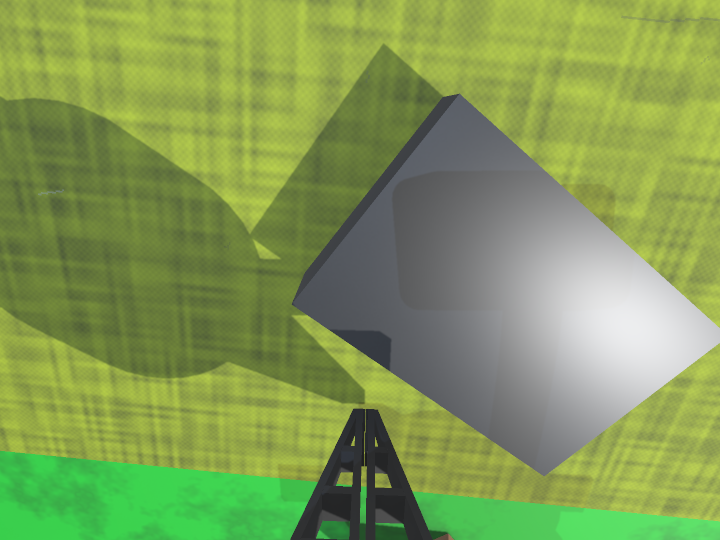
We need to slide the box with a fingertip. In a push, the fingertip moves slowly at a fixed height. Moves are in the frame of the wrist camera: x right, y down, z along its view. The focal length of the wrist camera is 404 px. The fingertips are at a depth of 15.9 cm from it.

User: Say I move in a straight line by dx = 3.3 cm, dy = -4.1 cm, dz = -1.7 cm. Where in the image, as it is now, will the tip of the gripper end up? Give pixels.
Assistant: (460, 317)

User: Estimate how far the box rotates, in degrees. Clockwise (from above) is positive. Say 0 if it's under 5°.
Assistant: 0

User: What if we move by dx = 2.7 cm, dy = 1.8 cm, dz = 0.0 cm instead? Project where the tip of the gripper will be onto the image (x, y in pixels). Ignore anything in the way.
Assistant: (433, 461)

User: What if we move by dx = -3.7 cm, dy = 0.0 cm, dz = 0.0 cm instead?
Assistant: (270, 415)
